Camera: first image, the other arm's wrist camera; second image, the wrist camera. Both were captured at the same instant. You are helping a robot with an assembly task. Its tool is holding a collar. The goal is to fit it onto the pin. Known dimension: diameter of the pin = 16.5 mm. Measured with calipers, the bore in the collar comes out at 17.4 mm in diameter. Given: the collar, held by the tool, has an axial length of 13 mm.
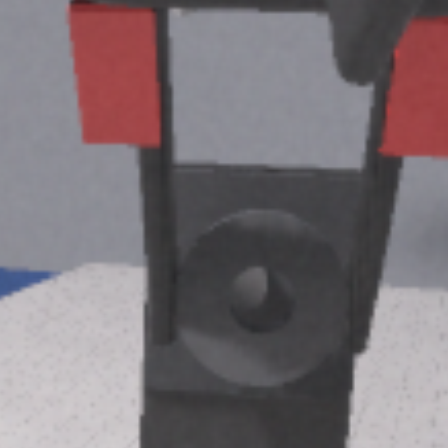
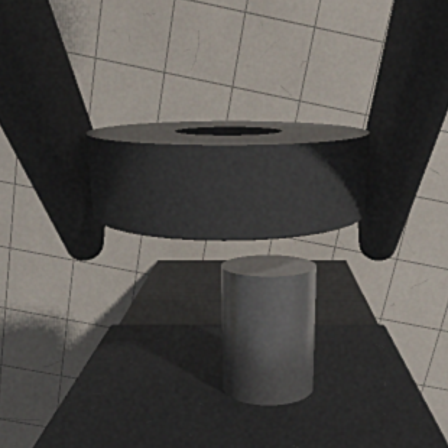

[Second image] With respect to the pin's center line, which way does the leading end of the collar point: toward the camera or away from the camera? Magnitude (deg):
2° away

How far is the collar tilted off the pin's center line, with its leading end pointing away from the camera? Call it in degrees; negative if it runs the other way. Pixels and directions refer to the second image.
2

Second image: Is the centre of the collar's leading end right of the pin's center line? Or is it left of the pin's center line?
left

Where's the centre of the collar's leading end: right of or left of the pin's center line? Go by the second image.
left
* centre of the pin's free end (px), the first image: (237, 284)
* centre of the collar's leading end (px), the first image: (261, 292)
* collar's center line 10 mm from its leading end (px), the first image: (261, 298)
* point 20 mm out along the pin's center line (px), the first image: (236, 298)
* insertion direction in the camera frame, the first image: [0.16, -0.11, 0.98]
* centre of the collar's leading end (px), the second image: (229, 211)
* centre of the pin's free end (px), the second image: (268, 265)
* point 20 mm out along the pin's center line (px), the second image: (269, 144)
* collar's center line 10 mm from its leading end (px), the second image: (229, 149)
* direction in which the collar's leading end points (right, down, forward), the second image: [0.00, 0.93, 0.38]
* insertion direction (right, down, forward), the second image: [0.00, 0.94, 0.35]
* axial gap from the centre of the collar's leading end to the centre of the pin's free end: 9.2 mm
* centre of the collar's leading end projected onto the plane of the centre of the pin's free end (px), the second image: (230, 264)
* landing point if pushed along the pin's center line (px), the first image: (261, 286)

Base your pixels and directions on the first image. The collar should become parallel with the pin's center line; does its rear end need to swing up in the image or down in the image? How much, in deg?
2° down
